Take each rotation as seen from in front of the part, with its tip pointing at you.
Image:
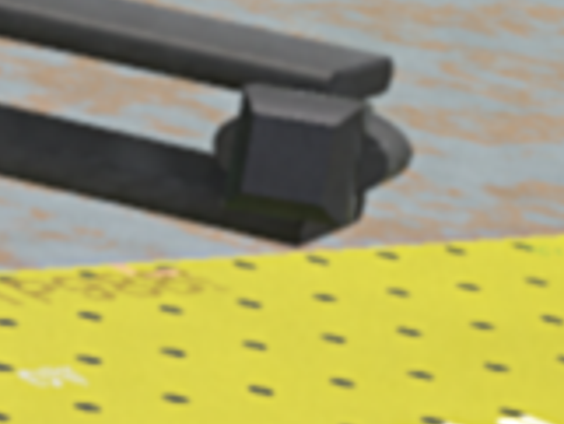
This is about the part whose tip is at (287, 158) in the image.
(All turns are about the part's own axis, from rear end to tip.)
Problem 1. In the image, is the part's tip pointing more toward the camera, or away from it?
Toward
